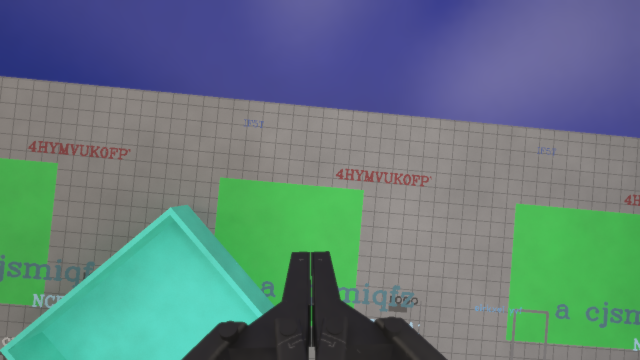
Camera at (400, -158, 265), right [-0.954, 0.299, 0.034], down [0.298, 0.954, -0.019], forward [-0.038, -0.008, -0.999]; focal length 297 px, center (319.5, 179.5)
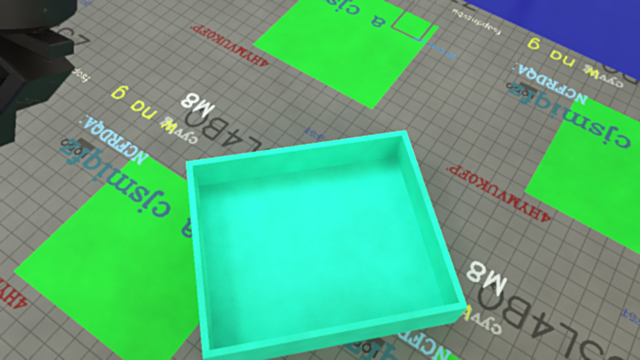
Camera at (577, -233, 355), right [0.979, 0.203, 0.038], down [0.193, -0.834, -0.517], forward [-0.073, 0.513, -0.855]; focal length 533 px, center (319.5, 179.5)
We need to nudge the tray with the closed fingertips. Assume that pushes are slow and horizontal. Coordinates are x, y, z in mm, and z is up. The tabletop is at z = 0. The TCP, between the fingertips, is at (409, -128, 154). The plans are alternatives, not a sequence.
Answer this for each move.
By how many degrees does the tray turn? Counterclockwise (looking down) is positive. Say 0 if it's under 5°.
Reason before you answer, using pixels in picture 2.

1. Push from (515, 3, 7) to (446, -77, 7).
Center of mass: (316, 243)
Path: (287, 143) to (169, 214)
Looking along the push, its line passes 84 mm right of the center of mass.
Pushing on the right turns it counterclockwise.
Answer: 16

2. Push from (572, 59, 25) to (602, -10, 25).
Center of mass: (316, 243)
Path: (372, 88) to (397, 165)
Looking along the push, its line passes 69 mm left of the center of mass.
Pushing on the left turns it clockwise.
Answer: -13
